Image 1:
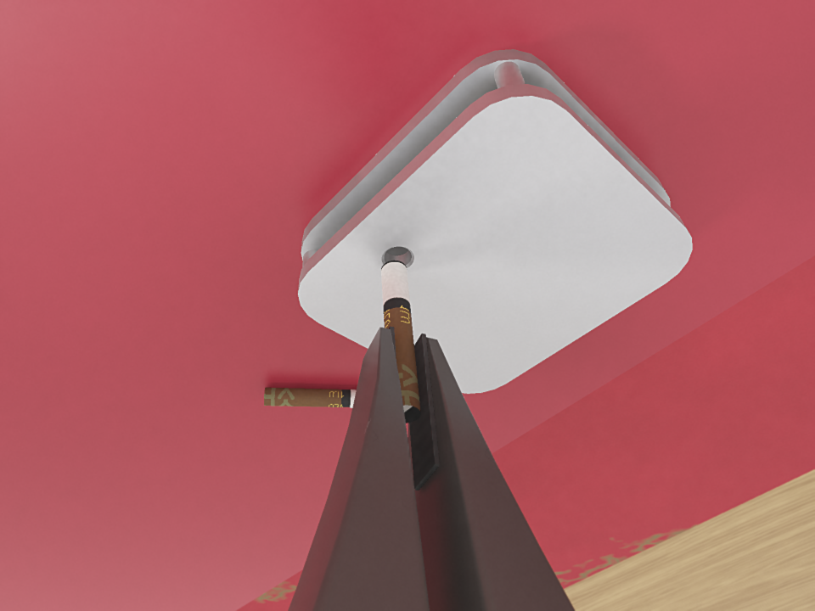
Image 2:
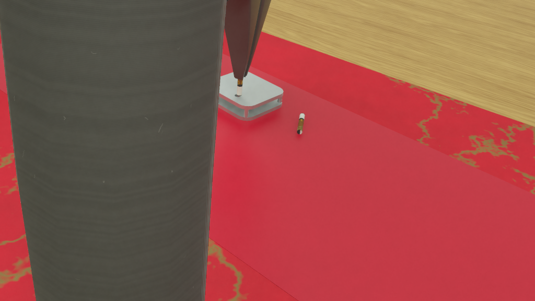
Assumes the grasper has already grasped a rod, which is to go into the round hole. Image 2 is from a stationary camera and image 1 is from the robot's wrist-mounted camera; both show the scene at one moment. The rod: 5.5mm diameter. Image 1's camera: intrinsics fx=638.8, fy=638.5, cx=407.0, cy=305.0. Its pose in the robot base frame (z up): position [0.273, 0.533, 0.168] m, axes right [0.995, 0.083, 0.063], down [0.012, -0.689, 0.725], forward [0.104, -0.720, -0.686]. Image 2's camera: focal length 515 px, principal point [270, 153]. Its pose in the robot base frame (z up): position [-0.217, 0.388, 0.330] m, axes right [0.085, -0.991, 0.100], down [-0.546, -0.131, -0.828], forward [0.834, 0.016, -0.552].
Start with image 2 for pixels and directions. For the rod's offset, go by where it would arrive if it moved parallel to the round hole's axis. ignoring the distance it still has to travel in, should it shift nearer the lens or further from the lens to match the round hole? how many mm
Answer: further from the lens, 1 mm
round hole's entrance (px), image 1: [397, 258]
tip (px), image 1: [394, 269]
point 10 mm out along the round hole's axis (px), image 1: [400, 291]
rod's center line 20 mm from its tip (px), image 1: [399, 340]
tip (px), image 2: [239, 94]
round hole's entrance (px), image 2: [237, 95]
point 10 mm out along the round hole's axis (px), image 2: [238, 87]
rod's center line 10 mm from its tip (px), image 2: [239, 86]
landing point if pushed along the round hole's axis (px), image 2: [239, 95]
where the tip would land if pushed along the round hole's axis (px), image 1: [393, 265]
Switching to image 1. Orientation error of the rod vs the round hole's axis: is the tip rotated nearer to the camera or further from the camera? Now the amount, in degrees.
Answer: further, 0.4 degrees
